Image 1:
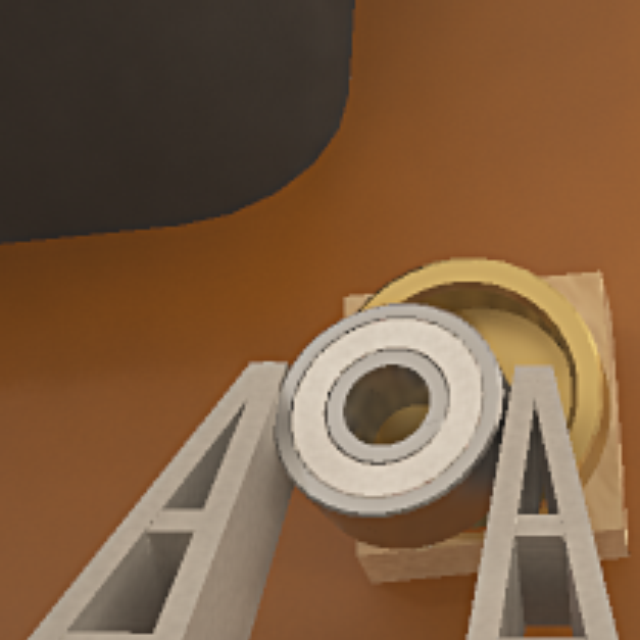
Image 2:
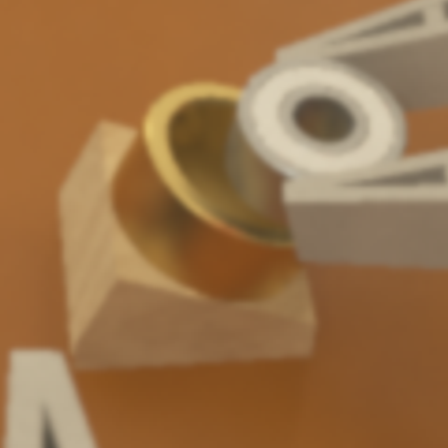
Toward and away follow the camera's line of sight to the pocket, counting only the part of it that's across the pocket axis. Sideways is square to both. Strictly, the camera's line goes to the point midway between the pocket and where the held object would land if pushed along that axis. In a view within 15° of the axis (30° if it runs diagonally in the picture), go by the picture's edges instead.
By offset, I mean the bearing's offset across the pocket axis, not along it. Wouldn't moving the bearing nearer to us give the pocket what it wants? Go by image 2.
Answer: No
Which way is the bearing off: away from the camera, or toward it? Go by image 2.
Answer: toward
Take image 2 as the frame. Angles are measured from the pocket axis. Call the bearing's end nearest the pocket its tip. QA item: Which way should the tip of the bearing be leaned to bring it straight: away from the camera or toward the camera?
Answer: The tip should be leaned 12° toward the camera.
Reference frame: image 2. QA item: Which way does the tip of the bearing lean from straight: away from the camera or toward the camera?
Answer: The tip leans 12° away from the camera.
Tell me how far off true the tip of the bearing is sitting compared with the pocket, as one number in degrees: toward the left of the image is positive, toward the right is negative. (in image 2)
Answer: -11°
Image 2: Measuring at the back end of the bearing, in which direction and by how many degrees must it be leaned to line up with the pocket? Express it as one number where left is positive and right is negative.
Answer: -11°
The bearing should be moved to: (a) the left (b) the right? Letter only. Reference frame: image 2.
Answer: a
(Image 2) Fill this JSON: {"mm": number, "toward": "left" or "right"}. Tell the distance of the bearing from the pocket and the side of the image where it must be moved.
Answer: {"mm": 6.7, "toward": "left"}
